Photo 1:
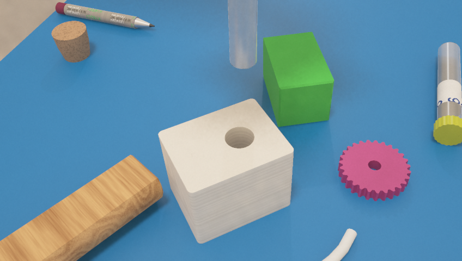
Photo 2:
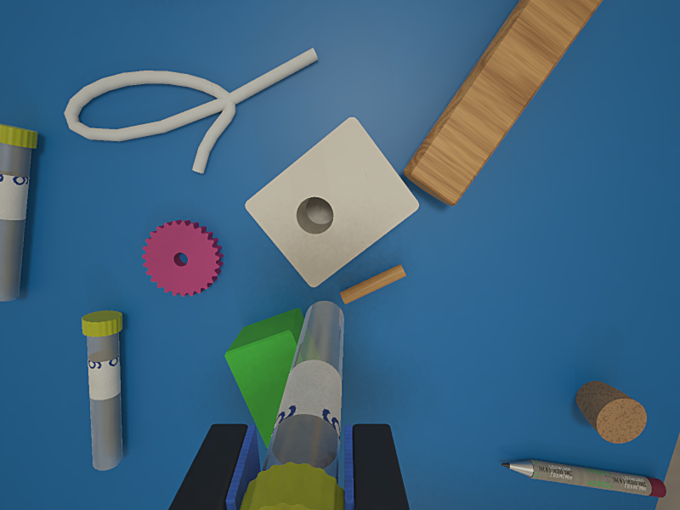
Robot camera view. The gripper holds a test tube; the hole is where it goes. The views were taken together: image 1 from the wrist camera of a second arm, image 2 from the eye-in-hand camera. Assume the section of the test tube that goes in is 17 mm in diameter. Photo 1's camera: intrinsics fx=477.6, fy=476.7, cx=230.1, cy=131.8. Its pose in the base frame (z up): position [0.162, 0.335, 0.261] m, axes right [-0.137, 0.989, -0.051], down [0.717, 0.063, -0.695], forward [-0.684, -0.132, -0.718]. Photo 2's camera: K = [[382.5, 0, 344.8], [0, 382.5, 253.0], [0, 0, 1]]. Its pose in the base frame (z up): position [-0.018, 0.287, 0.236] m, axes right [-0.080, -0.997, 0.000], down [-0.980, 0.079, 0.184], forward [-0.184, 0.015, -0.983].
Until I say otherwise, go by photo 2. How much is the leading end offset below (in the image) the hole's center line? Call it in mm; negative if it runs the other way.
43.0
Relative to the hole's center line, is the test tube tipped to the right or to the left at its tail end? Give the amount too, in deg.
1° left
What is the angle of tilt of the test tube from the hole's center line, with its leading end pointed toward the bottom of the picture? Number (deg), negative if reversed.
-3
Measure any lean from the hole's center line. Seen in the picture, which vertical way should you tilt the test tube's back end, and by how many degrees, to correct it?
Up, 3°
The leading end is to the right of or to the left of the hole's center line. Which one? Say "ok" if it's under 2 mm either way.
right
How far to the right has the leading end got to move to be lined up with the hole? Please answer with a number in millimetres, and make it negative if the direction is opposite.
-5.6
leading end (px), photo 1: (243, 62)
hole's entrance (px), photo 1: (239, 137)
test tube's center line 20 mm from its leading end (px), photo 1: (243, 34)
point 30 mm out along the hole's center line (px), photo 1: (237, 100)
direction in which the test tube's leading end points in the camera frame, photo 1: [0.03, 0.73, 0.68]
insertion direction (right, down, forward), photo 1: [0.05, 0.69, 0.72]
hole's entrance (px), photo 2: (314, 215)
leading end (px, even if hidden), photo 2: (324, 318)
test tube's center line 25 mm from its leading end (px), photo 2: (320, 345)
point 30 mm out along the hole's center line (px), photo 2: (309, 222)
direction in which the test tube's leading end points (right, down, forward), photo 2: [0.01, -0.24, 0.97]
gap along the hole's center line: 23.2 mm
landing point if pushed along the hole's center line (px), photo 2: (327, 301)
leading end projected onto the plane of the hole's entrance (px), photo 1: (244, 90)
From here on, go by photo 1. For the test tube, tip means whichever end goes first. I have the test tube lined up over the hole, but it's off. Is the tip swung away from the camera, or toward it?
Toward the camera.
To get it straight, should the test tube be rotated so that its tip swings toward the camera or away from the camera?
Away from the camera
